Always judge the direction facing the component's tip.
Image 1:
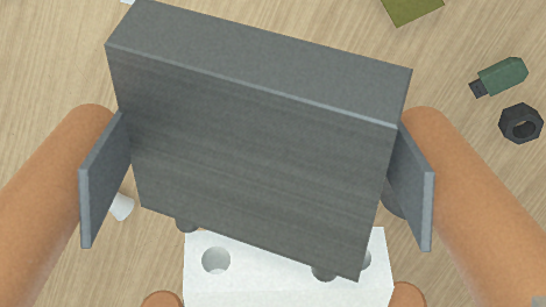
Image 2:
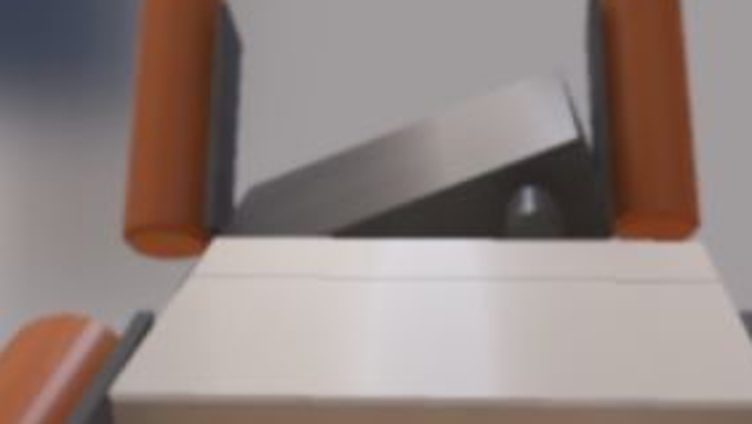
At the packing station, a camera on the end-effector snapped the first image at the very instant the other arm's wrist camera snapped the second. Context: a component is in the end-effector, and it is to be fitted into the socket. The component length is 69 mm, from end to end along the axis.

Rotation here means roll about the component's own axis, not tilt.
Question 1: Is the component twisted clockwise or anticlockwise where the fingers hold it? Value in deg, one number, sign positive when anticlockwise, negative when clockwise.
20
